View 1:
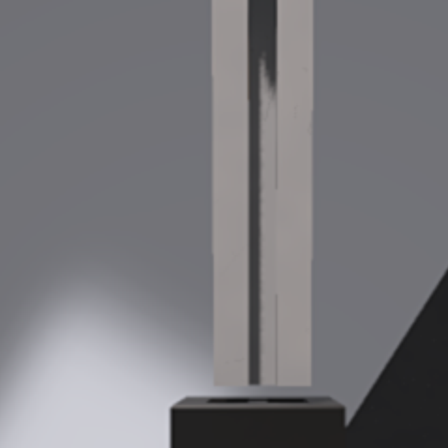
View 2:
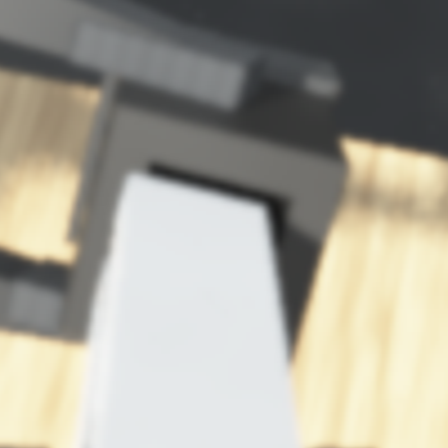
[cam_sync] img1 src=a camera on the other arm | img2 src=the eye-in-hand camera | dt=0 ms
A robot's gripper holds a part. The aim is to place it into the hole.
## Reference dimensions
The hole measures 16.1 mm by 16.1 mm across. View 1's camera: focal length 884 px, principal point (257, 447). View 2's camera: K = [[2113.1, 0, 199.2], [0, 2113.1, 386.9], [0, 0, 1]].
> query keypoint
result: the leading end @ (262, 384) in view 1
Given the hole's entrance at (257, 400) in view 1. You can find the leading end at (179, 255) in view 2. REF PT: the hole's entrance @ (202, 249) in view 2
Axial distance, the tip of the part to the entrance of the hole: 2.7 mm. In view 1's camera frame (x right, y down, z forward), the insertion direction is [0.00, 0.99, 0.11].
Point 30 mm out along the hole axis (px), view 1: (257, 213)
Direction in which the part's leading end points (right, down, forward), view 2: [-0.01, -0.31, 0.95]
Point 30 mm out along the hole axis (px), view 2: (205, 326)
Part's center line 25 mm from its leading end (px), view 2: (178, 319)
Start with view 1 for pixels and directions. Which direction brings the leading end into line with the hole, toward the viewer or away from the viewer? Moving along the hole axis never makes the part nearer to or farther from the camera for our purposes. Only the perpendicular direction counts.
Away
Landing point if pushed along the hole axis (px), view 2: (179, 249)
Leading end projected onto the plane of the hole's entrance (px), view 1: (262, 401)
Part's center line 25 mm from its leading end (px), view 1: (262, 226)
